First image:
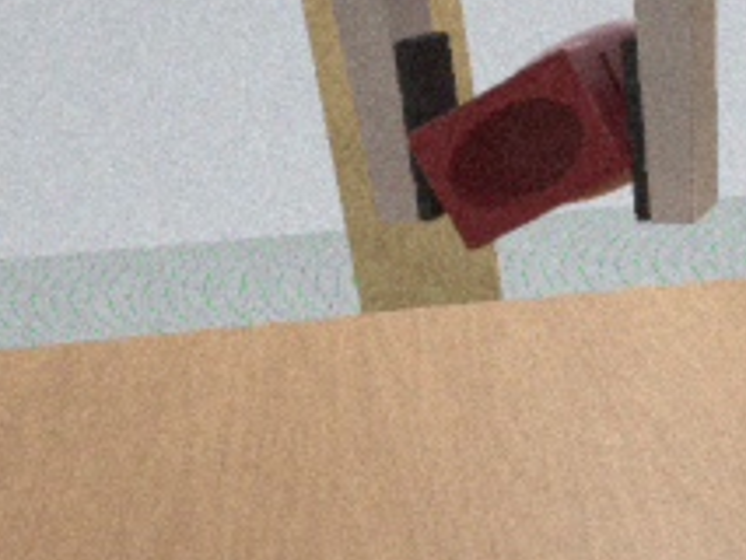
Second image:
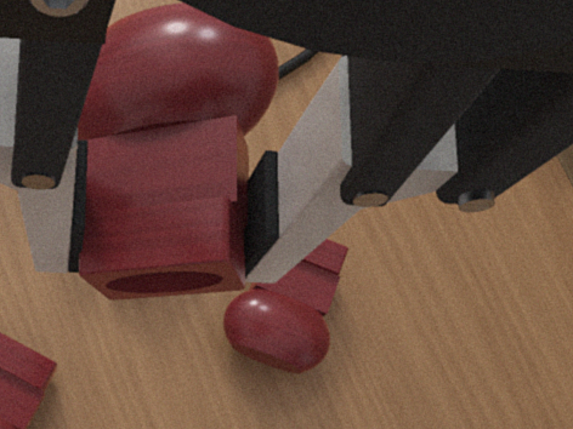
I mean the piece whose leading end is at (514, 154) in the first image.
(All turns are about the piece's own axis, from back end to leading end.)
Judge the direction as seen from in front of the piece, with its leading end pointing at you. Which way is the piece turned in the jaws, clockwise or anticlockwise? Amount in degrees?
24 degrees anticlockwise
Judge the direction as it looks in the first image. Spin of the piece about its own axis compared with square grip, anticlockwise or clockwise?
anticlockwise
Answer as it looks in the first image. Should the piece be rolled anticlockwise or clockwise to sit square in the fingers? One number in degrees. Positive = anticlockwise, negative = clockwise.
-24
